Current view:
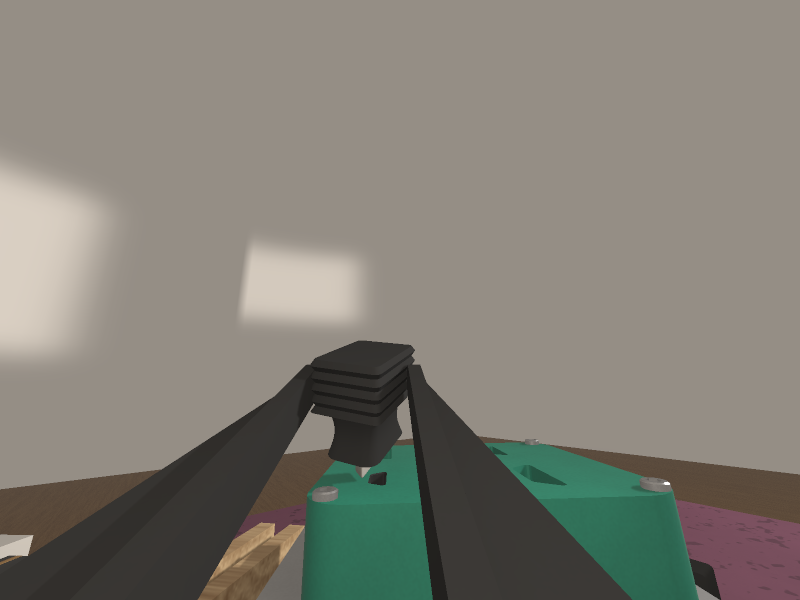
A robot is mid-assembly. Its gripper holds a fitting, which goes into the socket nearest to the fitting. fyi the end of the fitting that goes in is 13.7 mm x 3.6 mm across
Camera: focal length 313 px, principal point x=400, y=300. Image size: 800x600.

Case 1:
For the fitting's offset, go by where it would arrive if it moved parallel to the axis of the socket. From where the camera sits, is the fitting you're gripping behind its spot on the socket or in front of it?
Behind
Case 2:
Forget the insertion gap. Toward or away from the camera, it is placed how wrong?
Too far away from the camera
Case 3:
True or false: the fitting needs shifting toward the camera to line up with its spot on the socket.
True
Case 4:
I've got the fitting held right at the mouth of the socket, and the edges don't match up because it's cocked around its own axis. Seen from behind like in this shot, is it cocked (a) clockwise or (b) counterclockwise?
a
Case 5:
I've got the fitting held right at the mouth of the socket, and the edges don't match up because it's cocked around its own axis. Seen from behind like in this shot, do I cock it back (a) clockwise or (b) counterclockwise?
b
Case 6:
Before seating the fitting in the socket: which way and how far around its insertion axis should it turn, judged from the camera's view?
counterclockwise 23°
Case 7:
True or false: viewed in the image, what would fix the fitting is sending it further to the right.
True
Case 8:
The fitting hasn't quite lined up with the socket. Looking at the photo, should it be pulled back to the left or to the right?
It should be pulled back to the right.
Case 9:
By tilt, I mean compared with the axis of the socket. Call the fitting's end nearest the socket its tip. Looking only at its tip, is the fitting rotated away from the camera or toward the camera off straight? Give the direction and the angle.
Away from the camera, 22°
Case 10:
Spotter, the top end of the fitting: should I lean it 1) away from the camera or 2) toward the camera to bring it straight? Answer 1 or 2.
1
